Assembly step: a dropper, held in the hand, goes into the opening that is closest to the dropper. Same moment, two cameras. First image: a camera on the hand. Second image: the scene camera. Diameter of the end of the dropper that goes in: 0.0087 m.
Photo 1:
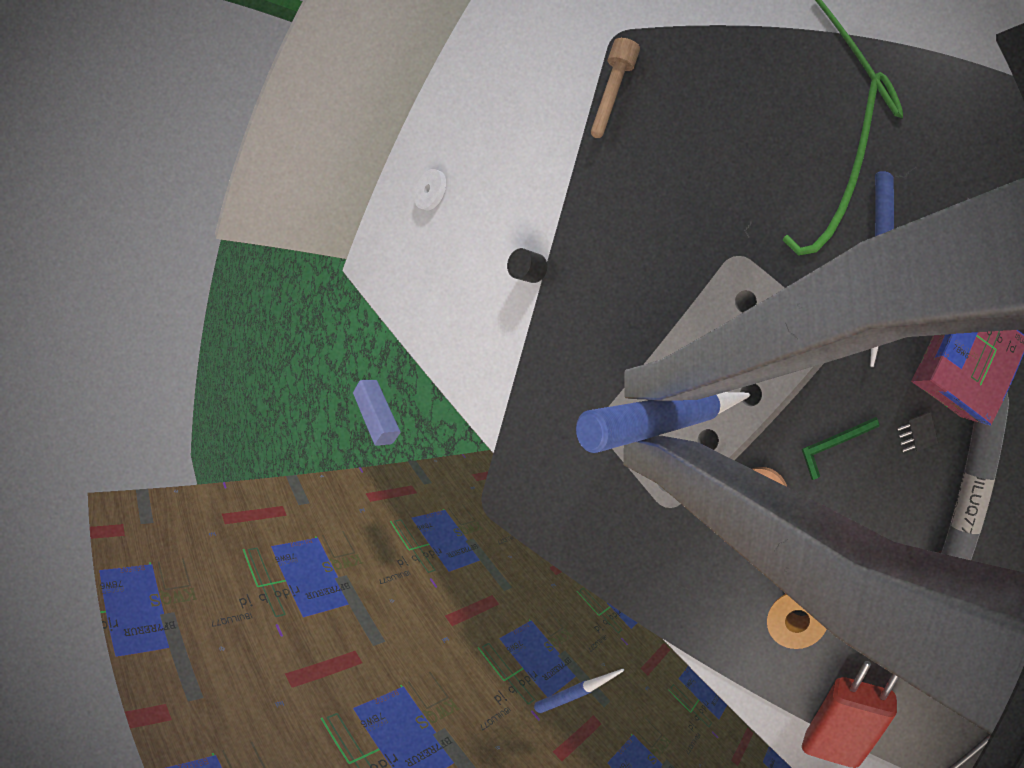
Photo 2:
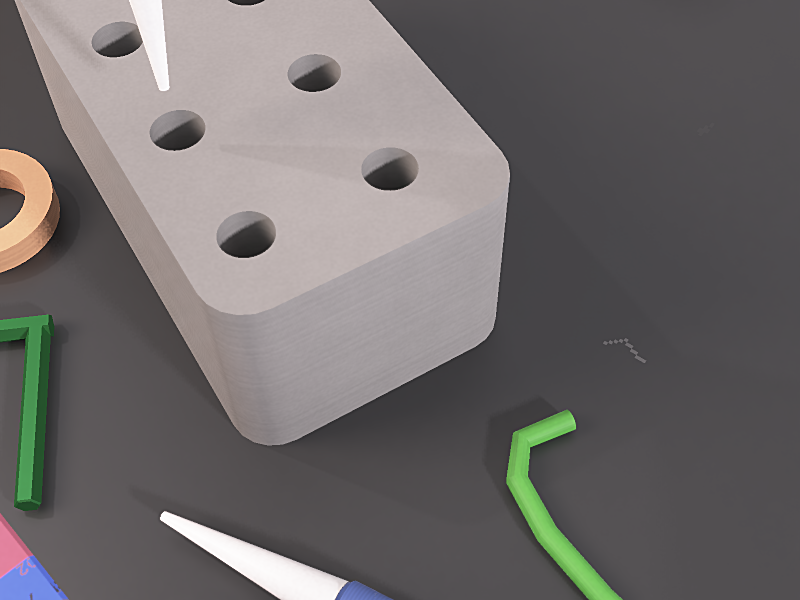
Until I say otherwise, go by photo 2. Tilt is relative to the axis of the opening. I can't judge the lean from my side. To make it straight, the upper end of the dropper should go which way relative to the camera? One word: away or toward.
toward

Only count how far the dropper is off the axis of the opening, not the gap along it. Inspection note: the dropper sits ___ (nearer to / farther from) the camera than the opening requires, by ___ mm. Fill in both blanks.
Nearer to, 0.7 mm

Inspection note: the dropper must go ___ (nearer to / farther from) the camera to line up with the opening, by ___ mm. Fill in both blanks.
Farther from, 0.7 mm

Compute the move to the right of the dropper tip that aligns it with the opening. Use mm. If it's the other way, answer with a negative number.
0.4
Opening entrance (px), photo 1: (750, 394)
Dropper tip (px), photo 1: (747, 395)
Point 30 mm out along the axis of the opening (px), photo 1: (735, 396)
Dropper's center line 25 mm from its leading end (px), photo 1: (721, 401)
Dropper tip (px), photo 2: (164, 88)
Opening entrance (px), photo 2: (177, 130)
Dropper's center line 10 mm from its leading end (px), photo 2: (153, 36)
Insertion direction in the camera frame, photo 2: [0.02, 0.57, 0.82]
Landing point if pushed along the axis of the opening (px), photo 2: (175, 133)
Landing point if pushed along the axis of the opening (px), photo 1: (752, 394)
